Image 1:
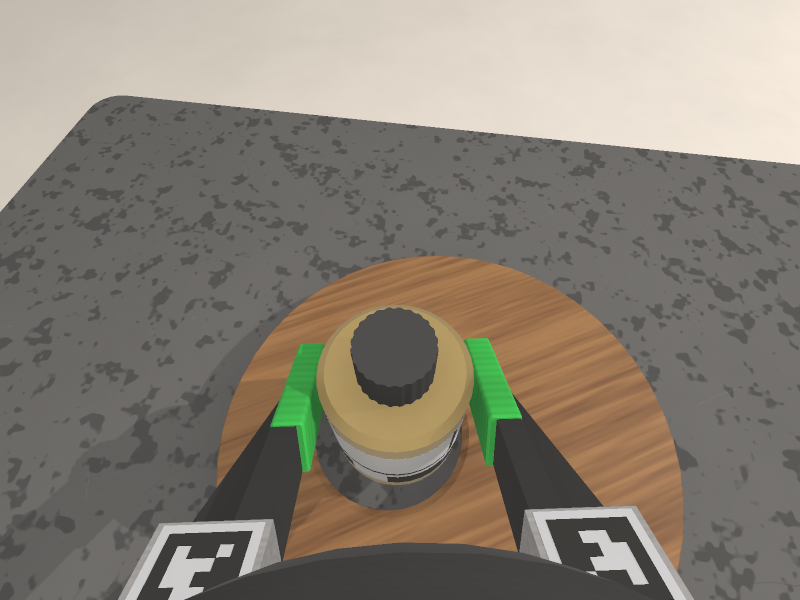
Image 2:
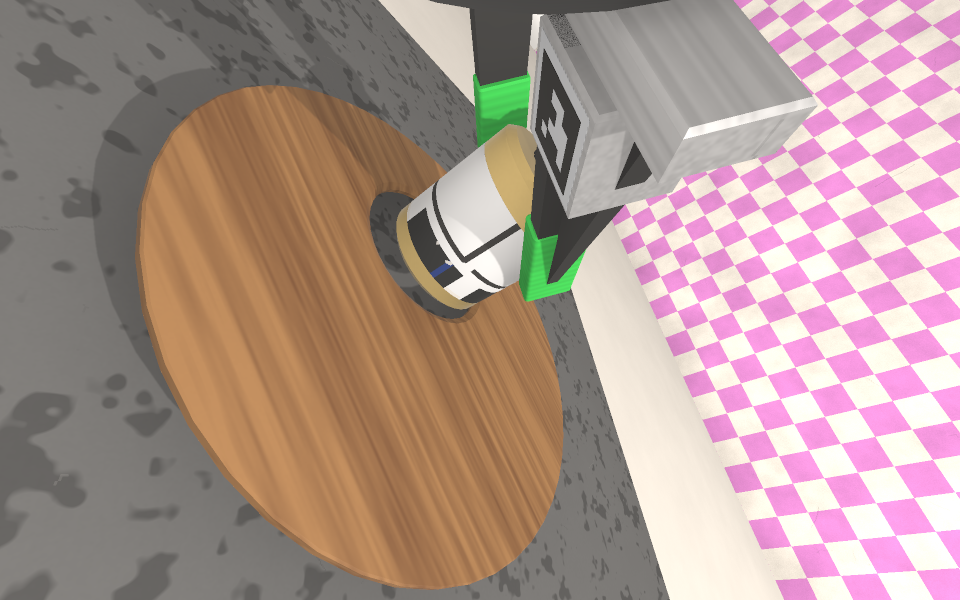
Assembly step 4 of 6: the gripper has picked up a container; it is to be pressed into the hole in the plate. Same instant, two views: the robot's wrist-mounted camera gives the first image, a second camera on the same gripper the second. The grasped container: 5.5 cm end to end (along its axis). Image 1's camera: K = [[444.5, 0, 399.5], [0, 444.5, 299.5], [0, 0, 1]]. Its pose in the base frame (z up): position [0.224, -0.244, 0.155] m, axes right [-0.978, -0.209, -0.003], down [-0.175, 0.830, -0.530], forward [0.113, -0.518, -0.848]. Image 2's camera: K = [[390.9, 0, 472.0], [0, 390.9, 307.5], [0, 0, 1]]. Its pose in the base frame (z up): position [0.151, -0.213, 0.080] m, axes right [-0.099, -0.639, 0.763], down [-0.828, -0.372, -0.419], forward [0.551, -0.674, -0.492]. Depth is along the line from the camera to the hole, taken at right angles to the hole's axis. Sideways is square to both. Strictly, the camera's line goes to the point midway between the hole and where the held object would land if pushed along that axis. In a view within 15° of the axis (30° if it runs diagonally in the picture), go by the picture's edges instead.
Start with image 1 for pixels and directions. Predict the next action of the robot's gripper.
It's lined up and straight, so guide it straight in.
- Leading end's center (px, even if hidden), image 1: [396, 423]
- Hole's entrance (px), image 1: [388, 428]
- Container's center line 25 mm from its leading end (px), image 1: [396, 395]
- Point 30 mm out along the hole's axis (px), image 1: [385, 395]
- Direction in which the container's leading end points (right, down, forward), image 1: [0.00, 0.53, 0.85]
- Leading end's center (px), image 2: [436, 259]
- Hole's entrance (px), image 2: [431, 251]
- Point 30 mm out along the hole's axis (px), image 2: [507, 198]
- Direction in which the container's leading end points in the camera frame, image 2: [-0.76, 0.42, 0.49]
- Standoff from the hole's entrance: 0.1 mm
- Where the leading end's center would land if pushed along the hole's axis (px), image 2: [436, 259]
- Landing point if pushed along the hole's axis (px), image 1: [396, 423]
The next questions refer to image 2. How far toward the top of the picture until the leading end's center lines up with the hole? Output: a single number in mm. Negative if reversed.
3.1
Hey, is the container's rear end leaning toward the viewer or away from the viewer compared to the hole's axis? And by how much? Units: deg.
0 degrees
